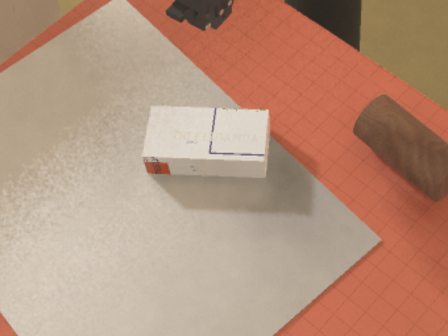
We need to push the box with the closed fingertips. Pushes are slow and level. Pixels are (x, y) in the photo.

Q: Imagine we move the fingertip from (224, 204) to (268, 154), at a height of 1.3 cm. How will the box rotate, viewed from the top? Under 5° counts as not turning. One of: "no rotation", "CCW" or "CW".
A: CCW
